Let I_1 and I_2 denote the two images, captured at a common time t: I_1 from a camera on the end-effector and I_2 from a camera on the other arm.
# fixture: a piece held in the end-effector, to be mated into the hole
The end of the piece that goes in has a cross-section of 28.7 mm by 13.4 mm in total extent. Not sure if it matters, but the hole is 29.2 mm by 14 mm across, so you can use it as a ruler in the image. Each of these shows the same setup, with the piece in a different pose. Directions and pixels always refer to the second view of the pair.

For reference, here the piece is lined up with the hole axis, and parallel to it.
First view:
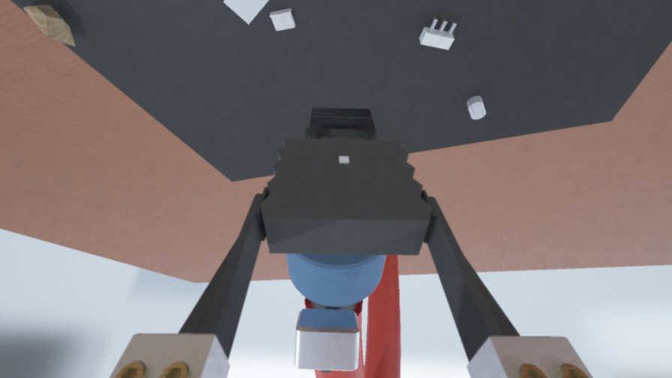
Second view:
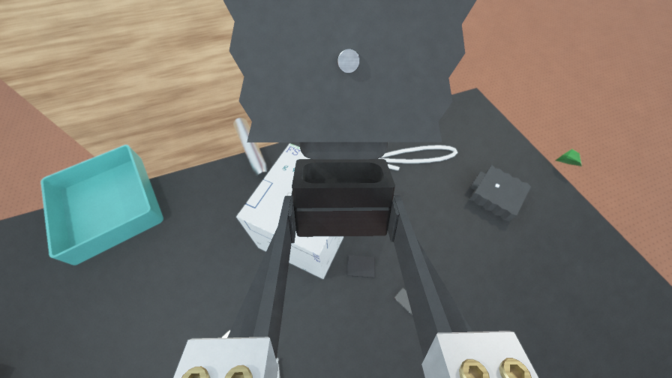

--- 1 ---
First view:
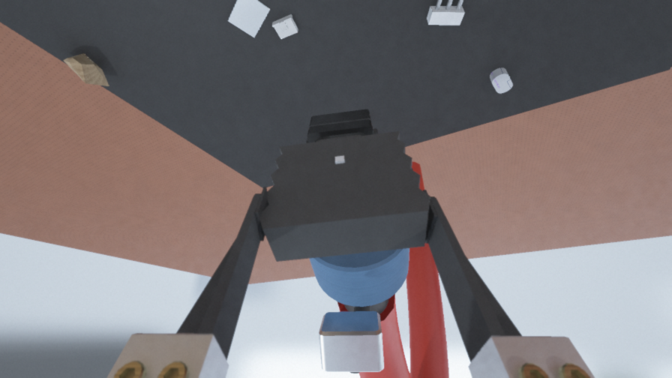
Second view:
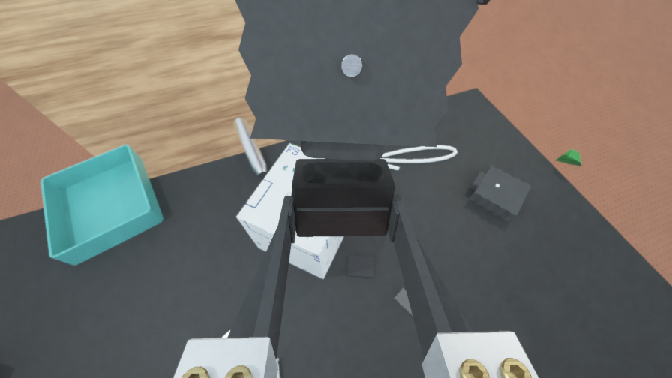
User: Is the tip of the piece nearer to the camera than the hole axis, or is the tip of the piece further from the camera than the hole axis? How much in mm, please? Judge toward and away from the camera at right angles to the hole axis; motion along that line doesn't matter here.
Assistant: 2.8 mm further

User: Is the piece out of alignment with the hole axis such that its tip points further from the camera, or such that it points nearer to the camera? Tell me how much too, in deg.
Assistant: 0.9° nearer

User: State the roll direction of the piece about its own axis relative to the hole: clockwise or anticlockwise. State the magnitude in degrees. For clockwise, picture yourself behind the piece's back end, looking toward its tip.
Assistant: 0.7° clockwise
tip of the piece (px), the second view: (342, 150)
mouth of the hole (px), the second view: (342, 172)
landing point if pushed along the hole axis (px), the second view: (341, 168)

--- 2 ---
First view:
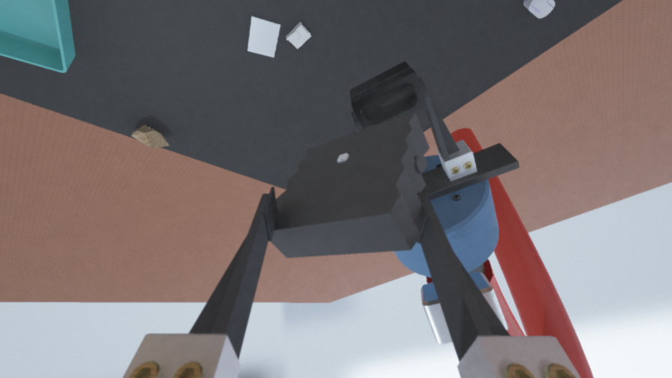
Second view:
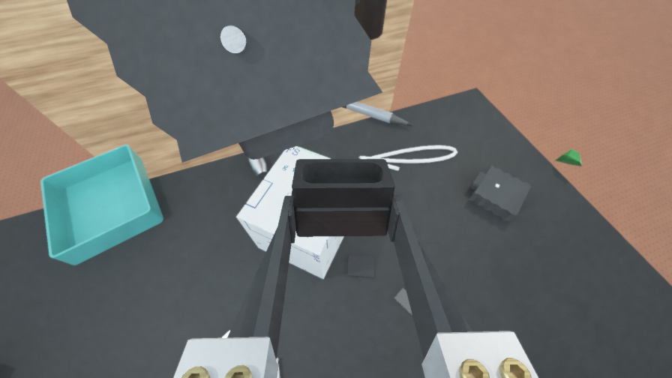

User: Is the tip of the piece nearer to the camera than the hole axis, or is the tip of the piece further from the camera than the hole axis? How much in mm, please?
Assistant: 4.6 mm nearer

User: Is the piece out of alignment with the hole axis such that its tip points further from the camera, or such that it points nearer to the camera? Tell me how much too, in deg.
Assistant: 1.6° nearer

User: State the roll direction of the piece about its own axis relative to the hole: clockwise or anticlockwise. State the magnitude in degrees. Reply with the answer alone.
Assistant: 2.3° anticlockwise
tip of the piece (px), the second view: (291, 139)
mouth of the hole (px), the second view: (342, 172)
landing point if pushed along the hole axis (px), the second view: (294, 180)

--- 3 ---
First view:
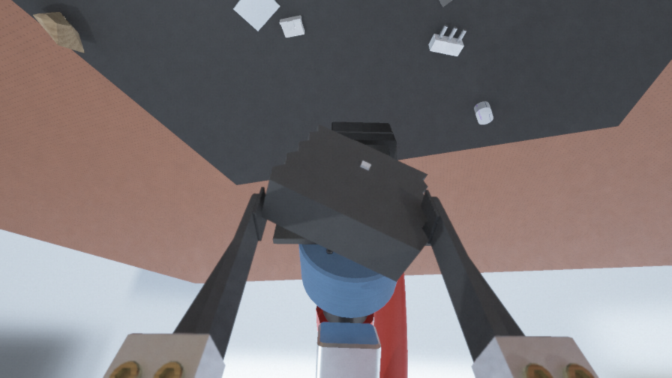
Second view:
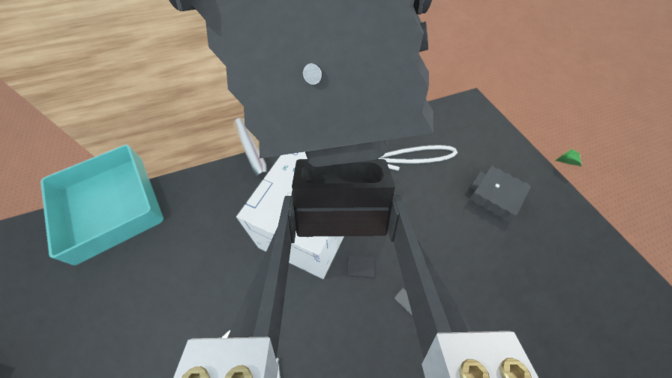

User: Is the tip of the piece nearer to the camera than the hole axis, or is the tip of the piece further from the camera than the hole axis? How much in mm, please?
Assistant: 2.2 mm further

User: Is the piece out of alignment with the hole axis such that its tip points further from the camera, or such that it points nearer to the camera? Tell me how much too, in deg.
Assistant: 4.5° nearer

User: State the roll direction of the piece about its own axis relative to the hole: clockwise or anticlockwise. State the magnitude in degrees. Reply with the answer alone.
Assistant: 17.6° clockwise
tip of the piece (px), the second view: (348, 155)
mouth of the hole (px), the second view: (342, 172)
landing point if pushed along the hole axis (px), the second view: (347, 169)

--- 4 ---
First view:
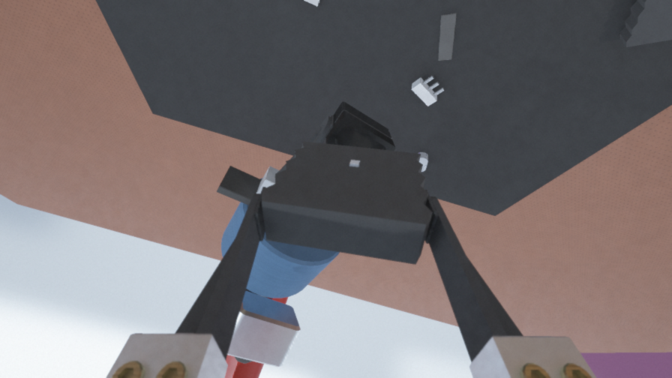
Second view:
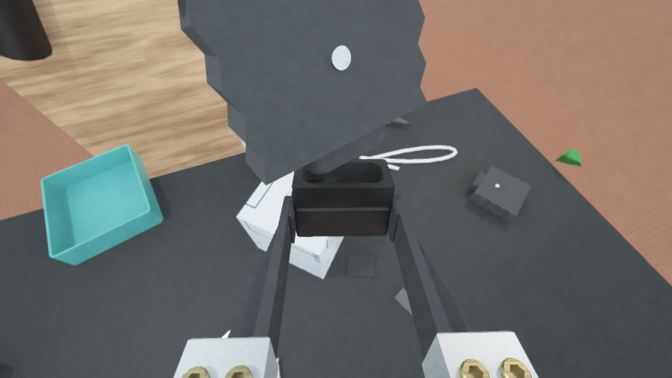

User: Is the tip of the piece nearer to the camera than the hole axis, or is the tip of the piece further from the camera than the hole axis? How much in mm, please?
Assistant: 2.4 mm nearer

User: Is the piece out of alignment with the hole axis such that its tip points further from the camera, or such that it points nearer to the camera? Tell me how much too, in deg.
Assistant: 1.2° further

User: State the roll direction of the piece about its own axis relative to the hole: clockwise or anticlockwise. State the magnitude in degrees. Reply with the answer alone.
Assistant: 30.6° anticlockwise
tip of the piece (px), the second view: (343, 151)
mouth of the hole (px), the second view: (342, 172)
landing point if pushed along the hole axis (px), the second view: (343, 175)

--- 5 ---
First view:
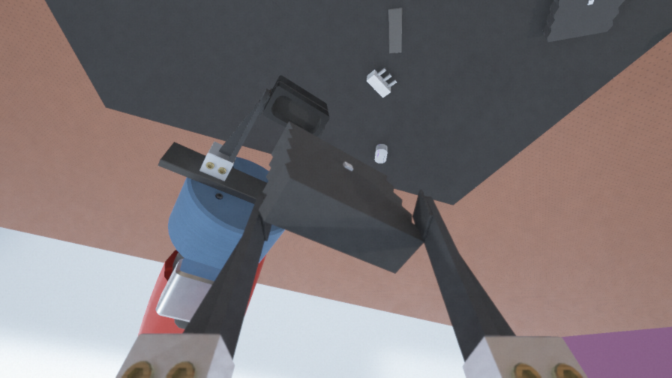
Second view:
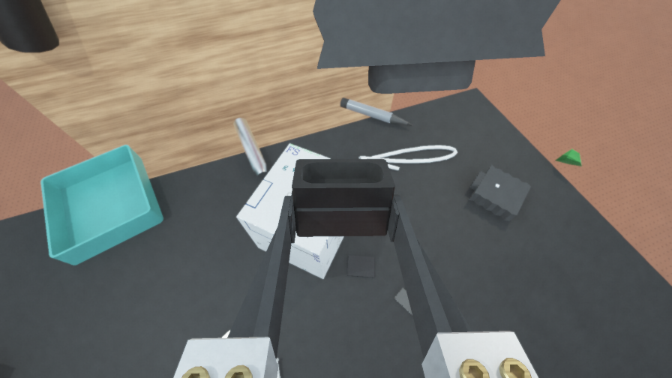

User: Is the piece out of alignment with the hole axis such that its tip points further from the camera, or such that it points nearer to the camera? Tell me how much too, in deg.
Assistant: 6.5° nearer

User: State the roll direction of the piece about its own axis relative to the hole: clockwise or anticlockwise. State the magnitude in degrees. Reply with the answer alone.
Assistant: 1.2° anticlockwise
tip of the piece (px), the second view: (417, 88)
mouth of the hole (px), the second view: (342, 172)
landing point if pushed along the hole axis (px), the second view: (402, 173)
